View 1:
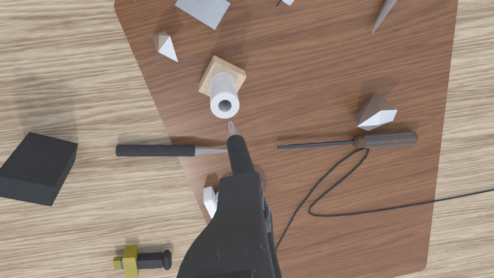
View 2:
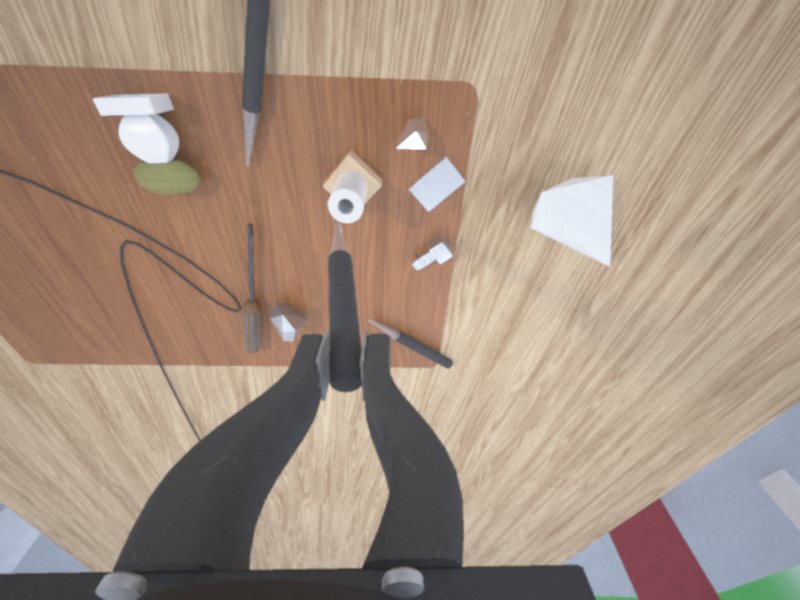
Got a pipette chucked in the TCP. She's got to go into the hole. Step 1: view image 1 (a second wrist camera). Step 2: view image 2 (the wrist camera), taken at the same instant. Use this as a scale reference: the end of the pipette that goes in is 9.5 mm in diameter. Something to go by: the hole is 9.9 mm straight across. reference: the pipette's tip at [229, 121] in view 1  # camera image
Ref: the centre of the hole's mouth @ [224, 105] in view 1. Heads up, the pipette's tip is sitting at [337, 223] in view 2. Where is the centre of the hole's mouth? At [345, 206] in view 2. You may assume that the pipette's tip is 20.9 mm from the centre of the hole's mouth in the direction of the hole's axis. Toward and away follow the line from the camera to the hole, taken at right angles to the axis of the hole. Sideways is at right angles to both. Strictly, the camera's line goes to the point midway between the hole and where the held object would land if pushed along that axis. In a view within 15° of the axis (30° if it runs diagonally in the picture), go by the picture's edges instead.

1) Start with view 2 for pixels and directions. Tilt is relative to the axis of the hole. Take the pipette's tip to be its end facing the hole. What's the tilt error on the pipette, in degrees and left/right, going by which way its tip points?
10° left
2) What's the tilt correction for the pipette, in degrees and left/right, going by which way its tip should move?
10° right
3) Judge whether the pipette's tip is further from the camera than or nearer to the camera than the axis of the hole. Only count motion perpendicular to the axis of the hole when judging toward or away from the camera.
further
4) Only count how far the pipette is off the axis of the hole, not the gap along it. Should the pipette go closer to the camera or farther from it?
Closer
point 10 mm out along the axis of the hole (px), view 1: [225, 112]
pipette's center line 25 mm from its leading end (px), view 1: [233, 136]
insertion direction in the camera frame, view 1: [-0.11, -0.54, 0.83]
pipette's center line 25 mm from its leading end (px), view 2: [339, 247]
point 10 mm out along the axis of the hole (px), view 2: [343, 213]
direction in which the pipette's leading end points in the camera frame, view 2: [-0.17, -0.65, 0.74]
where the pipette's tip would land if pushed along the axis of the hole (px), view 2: [342, 209]
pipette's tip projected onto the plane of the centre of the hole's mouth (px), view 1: [228, 107]
